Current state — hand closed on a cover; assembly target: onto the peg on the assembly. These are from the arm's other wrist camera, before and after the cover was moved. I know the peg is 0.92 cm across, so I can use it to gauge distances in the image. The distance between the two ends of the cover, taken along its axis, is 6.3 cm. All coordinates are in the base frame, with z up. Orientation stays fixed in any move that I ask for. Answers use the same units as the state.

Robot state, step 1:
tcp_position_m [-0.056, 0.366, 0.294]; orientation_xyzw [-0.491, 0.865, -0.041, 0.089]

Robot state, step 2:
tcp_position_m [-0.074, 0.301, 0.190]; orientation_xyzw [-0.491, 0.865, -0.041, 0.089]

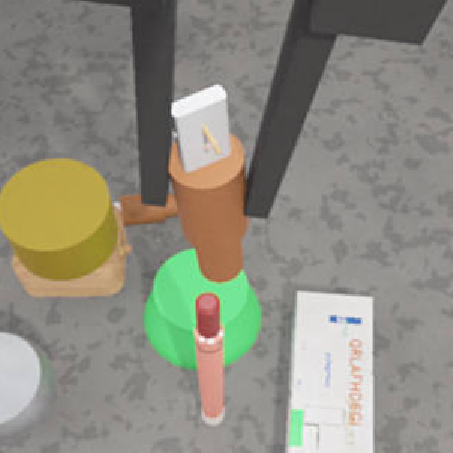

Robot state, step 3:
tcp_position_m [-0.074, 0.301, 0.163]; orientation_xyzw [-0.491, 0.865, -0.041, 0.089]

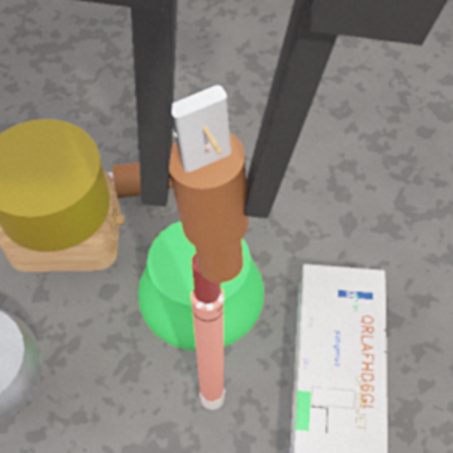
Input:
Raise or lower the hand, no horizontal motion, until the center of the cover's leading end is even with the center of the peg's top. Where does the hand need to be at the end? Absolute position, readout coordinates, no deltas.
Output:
[-0.074, 0.301, 0.162]
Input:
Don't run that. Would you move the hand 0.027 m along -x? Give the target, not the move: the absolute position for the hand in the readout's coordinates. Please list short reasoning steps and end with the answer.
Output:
Now at [-0.074, 0.301, 0.163]
Move by [-0.027, 0.000, 0.000]
x: -0.074 - 0.027 = -0.101
y: 0.301 + 0.000 = 0.301
z: 0.163 + 0.000 = 0.163
Final answer: [-0.101, 0.301, 0.163]
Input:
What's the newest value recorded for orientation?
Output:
[-0.491, 0.865, -0.041, 0.089]
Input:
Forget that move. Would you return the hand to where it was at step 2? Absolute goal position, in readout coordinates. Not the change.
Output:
[-0.074, 0.301, 0.190]
